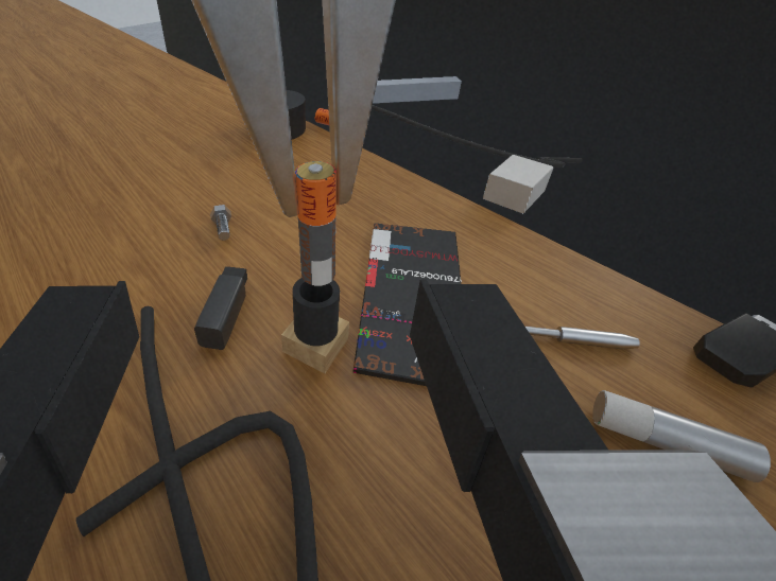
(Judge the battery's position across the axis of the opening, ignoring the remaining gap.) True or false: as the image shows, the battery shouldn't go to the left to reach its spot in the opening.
False
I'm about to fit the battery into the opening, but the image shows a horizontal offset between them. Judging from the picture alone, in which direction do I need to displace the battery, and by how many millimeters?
Left, 0.9 mm.
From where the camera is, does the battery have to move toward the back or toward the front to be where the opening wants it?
back
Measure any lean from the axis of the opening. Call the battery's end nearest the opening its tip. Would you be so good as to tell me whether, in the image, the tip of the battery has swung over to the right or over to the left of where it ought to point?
It has swung 2° over to the right.
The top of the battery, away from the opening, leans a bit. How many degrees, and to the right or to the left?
2° to the left
